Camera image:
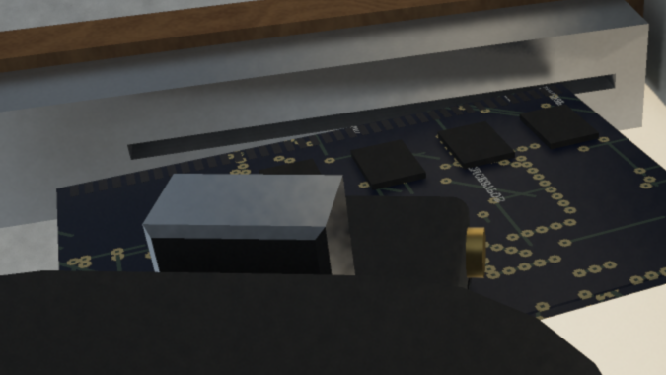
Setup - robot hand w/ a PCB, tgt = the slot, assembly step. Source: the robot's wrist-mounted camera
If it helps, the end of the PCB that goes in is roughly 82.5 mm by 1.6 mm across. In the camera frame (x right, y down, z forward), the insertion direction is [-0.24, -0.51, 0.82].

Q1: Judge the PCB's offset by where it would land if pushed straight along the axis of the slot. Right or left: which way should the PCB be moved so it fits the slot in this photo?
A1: right
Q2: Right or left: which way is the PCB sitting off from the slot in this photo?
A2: left
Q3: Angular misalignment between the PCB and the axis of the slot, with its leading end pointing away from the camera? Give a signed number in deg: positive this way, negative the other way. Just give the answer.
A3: 1.8
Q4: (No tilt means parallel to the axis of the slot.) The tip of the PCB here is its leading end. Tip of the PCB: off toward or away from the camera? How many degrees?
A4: Away, 1.8°
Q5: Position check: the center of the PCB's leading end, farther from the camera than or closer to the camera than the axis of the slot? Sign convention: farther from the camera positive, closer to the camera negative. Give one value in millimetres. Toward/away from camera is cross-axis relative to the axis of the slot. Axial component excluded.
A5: -3.6
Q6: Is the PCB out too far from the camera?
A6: No
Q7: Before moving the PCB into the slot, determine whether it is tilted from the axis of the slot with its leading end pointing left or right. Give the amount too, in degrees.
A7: Left, 7.6°
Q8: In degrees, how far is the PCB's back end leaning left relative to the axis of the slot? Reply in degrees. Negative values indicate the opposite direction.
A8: -7.6
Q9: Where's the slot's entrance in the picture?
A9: [383, 114]
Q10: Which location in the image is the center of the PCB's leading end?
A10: [328, 135]
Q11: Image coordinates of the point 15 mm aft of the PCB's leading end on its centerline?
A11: [352, 176]
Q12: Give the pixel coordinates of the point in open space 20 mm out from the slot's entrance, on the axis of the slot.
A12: [405, 174]
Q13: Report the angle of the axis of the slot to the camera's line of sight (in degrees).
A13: 28.9°
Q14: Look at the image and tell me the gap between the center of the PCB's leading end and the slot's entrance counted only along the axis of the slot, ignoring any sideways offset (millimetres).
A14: 7.8 mm
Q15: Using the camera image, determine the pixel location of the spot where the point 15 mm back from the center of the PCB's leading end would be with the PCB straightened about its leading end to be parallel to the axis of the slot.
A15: [340, 183]
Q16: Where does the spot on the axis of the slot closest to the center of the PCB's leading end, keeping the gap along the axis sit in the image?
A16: [391, 136]
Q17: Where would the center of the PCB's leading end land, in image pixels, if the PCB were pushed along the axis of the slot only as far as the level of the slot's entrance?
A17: [322, 113]
